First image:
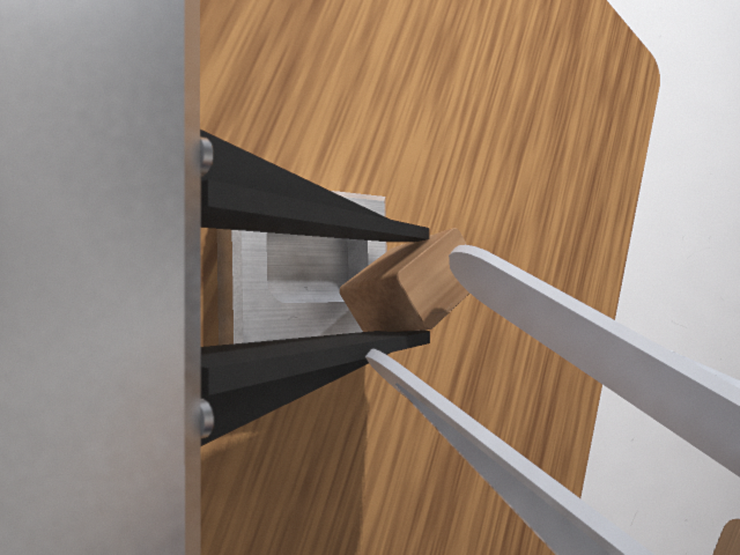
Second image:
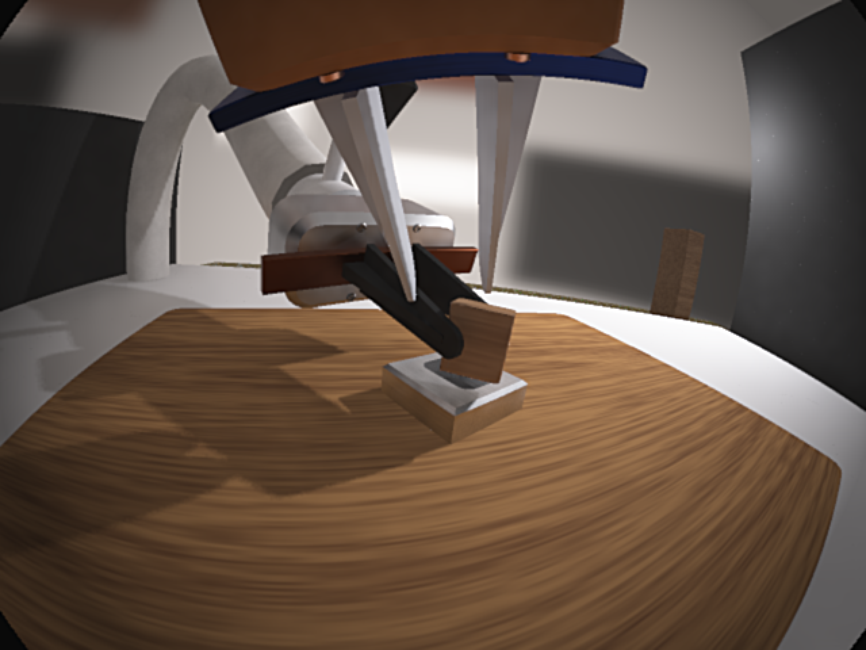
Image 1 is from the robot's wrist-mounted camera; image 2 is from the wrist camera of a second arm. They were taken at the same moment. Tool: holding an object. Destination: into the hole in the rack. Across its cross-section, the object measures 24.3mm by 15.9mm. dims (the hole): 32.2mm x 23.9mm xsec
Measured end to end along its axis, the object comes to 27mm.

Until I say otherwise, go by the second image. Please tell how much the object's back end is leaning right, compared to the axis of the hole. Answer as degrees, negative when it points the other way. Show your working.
Leading end at [472, 371]
20 mm back along its center line: [481, 323]
If it were straight, that would be at [478, 324]
The difference has a component of 2.8 px right
At about 2.57 px/mm, that's 2.8 / 2.57 = 1.1 mm
Its back end leans asin(1.1 / 20) = 3° that way, so its leading end points left
Answer: +3
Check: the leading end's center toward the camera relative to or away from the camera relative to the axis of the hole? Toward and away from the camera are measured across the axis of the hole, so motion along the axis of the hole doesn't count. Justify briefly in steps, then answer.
The second image: leading end at [472, 371], hole at [460, 371]
The first image: leading end at [380, 290], hole at [320, 260]
Let g be the gap along the axis, d the offset away from the second image's camera, and s the offset to the right in the second image
s ≈ 5.1 mm
In the second image it looks 0.7 mm out along the axis: 0.91 g + 0.41 d - 0.01 s = 0.7
In the first image it looks 11.8 mm across the axis (down is positive): -0.87 d - 0.5 s = 11.8
Solving: g = 8.3 mm, d = -16.5 mm
Answer: toward
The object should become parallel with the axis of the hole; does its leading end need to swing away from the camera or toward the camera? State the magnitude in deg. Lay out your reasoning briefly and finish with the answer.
If it were straight, the object would be seen about 66° from end-on
It's seen about 69° from end-on
Its back end leans 69 - 66 = 3° away from the camera, so its leading end points toward the camera
Answer: away, 3°
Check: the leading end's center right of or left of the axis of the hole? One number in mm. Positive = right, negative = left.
+5.1
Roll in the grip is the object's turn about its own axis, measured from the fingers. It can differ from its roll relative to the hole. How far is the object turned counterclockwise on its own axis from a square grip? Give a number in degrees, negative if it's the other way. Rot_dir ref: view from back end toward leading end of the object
+32
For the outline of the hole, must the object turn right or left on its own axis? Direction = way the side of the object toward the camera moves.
left
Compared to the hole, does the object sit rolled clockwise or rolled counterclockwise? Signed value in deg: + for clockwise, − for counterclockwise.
-32
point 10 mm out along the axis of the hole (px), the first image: [337, 256]
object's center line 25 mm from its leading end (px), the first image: [437, 277]
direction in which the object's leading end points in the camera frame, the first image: [-0.54, 0.14, 0.83]
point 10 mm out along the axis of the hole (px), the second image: [462, 351]
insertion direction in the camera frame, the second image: [-0.10, 0.95, 0.29]
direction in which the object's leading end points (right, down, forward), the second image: [-0.16, 0.96, 0.24]
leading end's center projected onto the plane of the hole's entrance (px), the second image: [469, 388]
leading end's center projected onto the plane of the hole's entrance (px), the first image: [365, 291]
